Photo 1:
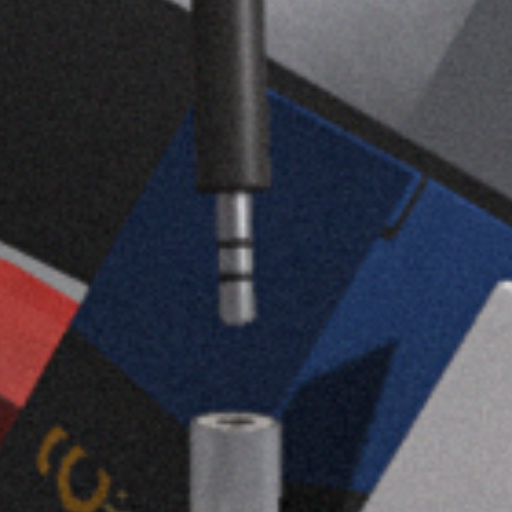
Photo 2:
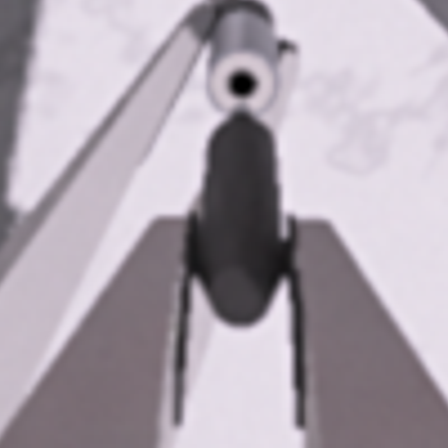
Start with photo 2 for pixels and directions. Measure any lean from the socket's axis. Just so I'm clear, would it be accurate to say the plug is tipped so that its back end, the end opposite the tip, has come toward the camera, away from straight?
Yes

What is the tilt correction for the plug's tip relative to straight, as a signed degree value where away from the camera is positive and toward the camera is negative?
-6°

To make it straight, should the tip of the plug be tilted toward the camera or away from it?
The tip should be tilted 6° toward the camera.
